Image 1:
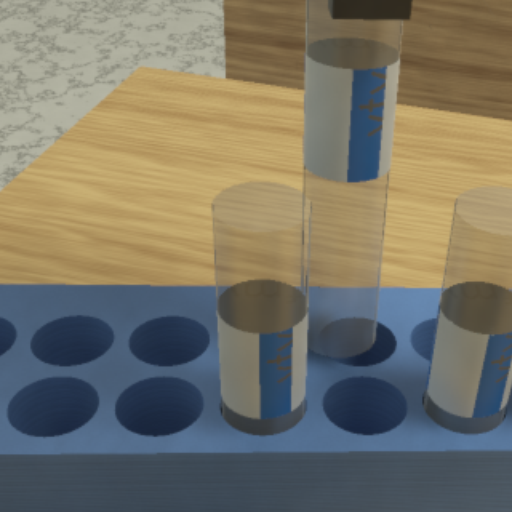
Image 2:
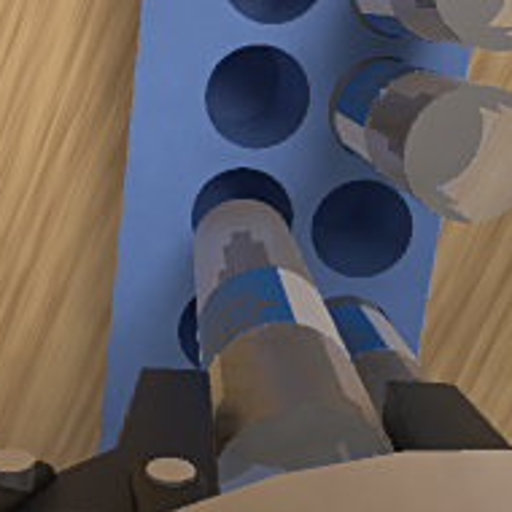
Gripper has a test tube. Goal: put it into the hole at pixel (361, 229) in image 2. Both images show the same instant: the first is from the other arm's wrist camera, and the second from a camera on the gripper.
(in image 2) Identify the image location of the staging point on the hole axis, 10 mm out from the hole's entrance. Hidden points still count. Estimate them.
(372, 240)

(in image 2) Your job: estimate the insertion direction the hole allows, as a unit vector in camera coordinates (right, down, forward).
[0.01, -0.23, 0.97]

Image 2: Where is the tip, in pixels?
(241, 245)

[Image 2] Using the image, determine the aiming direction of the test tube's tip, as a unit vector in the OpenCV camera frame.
[0.04, -0.23, 0.97]

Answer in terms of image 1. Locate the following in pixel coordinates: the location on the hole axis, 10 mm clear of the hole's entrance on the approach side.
(367, 377)

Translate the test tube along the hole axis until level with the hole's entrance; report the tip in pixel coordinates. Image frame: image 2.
(241, 243)

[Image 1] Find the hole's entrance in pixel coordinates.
(365, 404)

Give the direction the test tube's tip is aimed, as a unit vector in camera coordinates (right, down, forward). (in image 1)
[-0.05, 0.79, 0.61]

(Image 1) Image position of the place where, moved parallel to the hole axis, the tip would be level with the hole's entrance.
(337, 341)

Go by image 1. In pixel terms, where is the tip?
(337, 336)

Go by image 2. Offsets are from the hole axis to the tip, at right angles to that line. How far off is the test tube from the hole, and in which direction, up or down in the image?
3.4 mm down

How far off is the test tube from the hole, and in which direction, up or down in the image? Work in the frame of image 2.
3.4 mm down

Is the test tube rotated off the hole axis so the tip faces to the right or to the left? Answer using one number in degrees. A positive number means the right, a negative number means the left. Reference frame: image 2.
1.9

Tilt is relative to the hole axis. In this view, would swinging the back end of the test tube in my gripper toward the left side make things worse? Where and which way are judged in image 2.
Yes

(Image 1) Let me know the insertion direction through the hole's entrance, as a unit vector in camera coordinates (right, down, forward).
[-0.06, 0.77, 0.64]

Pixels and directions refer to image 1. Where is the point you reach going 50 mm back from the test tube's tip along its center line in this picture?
(345, 182)

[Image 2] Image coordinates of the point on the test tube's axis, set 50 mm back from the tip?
(260, 318)

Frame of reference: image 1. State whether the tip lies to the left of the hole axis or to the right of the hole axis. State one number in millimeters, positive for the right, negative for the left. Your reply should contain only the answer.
-9.3

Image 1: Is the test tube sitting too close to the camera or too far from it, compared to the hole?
Too far

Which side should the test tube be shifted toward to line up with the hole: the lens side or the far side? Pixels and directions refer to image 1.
the lens side
